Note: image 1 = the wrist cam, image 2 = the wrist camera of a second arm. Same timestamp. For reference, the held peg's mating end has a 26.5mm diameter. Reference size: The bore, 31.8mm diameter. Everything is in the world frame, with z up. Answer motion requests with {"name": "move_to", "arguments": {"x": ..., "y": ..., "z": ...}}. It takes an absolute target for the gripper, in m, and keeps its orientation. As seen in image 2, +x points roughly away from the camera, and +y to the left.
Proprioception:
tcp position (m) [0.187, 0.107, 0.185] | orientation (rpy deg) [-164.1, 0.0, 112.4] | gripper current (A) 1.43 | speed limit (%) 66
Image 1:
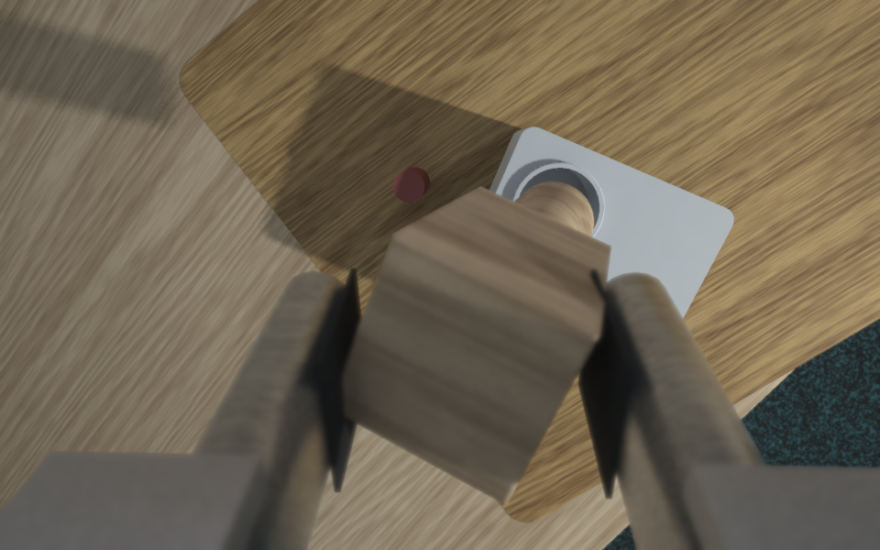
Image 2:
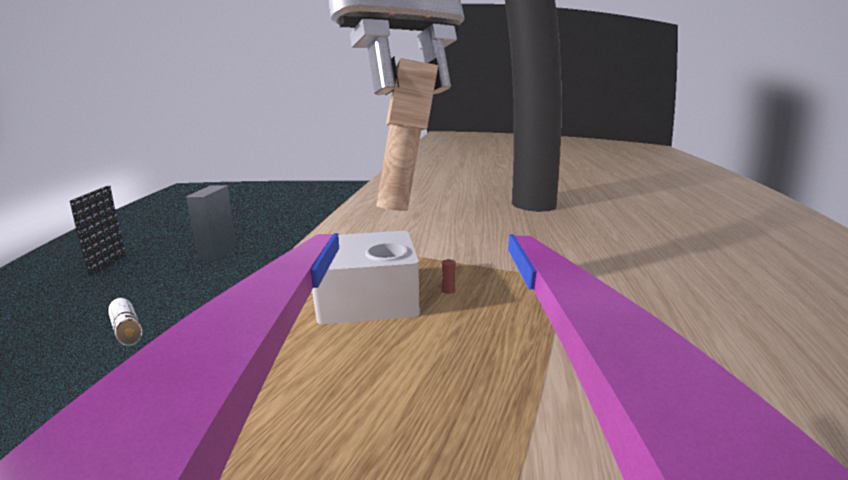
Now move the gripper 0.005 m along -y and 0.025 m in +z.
{"name": "move_to", "arguments": {"x": 0.187, "y": 0.102, "z": 0.210}}
